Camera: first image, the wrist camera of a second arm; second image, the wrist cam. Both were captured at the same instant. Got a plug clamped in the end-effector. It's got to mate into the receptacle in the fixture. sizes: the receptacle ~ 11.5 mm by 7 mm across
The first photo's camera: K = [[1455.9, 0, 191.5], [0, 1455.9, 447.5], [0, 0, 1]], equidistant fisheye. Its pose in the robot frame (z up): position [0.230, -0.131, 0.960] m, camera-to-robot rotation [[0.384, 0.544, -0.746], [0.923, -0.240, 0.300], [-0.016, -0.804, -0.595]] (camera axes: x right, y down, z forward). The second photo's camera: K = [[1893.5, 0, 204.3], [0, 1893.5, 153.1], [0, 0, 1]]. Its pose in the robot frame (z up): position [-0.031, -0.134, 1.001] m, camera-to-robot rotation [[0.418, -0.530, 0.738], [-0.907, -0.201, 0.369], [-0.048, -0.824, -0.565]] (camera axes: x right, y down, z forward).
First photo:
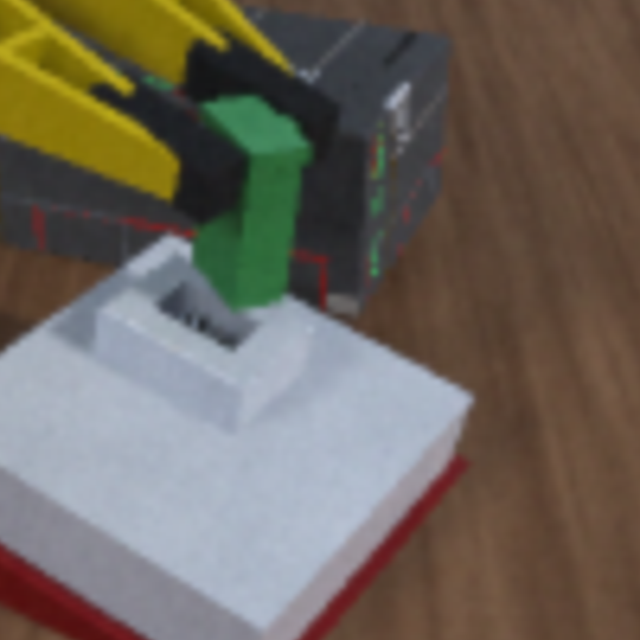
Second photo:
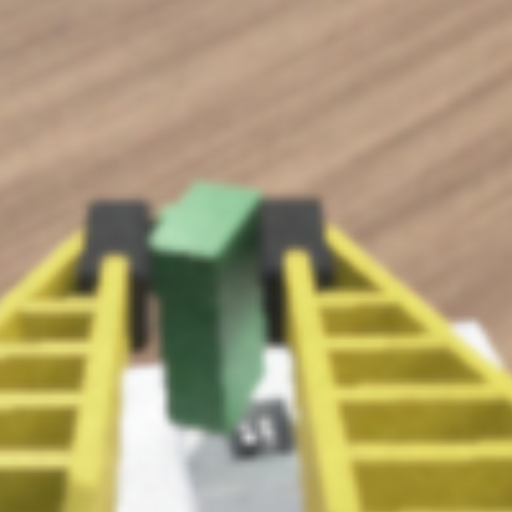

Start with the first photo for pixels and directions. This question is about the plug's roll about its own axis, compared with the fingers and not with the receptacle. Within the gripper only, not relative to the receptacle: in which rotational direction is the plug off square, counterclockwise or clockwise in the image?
Clockwise

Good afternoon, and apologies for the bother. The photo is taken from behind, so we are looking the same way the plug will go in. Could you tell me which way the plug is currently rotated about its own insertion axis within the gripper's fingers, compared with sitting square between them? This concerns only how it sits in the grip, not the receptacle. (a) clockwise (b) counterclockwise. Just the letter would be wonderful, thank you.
a

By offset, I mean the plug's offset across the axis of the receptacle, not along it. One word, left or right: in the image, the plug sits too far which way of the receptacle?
right

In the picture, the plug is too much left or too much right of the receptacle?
Too much right

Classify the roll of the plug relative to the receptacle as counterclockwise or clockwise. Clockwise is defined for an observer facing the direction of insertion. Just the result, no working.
Clockwise

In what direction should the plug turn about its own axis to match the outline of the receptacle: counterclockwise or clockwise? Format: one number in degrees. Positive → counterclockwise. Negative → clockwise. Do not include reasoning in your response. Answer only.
31

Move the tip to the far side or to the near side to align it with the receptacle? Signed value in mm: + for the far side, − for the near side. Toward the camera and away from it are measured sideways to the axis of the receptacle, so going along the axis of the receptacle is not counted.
-3

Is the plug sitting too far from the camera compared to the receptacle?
Yes
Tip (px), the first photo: x=236, y=284
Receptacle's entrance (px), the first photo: x=208, y=315
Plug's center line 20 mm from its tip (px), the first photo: x=254, y=132
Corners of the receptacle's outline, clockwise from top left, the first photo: x=151, y=306, x=184, y=281, x=264, y=324, x=232, y=351
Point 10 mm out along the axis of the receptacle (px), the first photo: x=222, y=245
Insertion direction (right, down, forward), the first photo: [-0.15, 0.72, 0.68]
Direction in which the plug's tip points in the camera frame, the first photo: [-0.08, 0.76, 0.65]
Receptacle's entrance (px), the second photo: x=259, y=427
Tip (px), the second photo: x=217, y=401
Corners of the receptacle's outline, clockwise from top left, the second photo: x=216, y=404, x=283, y=394, x=304, y=452, x=233, y=462
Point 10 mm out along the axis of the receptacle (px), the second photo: x=252, y=339
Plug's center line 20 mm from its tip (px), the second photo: x=205, y=227
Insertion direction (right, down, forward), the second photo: [0.08, 0.92, 0.38]
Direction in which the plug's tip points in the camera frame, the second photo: [0.06, 0.88, 0.47]
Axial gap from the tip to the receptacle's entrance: 3 mm
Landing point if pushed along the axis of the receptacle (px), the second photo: x=220, y=428
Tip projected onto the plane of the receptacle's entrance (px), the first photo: x=232, y=304

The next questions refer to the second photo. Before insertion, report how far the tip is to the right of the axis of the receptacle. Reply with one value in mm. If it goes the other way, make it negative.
-4

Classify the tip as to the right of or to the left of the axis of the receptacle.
Left
